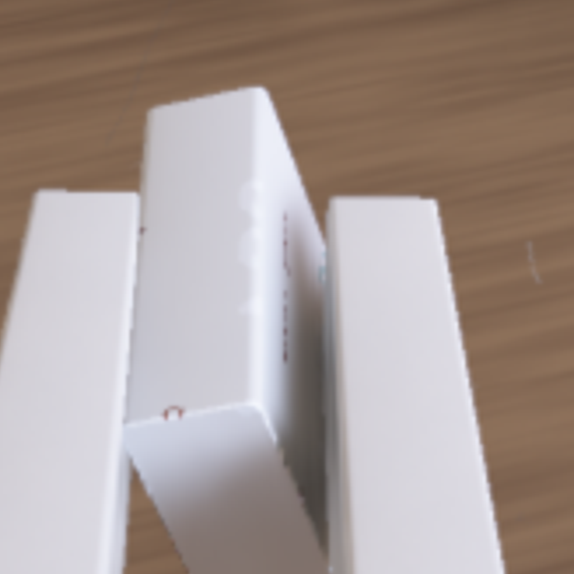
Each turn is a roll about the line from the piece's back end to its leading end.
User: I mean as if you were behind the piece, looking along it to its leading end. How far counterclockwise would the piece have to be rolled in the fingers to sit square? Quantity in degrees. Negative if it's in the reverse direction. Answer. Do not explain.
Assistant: -17
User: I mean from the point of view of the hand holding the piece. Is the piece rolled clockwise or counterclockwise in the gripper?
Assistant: counterclockwise
